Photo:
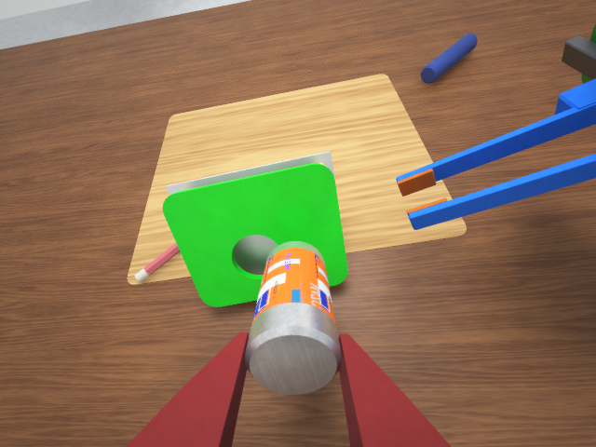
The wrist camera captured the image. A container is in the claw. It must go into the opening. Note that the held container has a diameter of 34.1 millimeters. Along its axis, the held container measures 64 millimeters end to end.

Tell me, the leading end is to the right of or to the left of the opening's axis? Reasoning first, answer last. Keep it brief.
Leading end at (295, 265), opening at (257, 257)
Gap along the axis ≈ 30.5 mm
Pushed straight in, it lands at (294, 242)
Its miss has a component of 35.3 px to the right
Scale that way ≈ 1.41 px/mm
Offset = 35.3 / 1.41 = 25.0 mm
So: right

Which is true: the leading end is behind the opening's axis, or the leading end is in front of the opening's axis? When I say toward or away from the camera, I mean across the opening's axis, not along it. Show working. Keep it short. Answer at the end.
Leading end at (295, 265), opening at (257, 257)
Gap along the axis ≈ 30.5 mm
Pushed straight in, it lands at (294, 242)
Its miss has a component of 19.6 px toward the viewer
Scale that way ≈ 1.25 px/mm
Offset = 19.6 / 1.25 = 15.7 mm
So: in front

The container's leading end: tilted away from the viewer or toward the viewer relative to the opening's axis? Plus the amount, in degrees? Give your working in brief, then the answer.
Leading end at (295, 265)
50 mm back along its center line: (293, 334)
If it were straight, that would be at (297, 331)
The difference has a component of 3.4 px away from the viewer
At about 1.95 px/mm, that's 3.4 / 1.95 = 1.7 mm
Its rear end leans asin(1.7 / 50) = 2° that way, so its leading end points toward the viewer
So: toward, 2°
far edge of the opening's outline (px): (255, 279)
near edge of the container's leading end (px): (299, 242)
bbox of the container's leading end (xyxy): [270, 242, 321, 286]
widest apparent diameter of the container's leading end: 51 px
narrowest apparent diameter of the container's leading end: 43 px
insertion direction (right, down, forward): [-0.03, -0.37, 0.93]
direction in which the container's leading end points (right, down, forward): [0.00, -0.40, 0.92]
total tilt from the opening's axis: 2°
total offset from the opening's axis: 29.6 mm
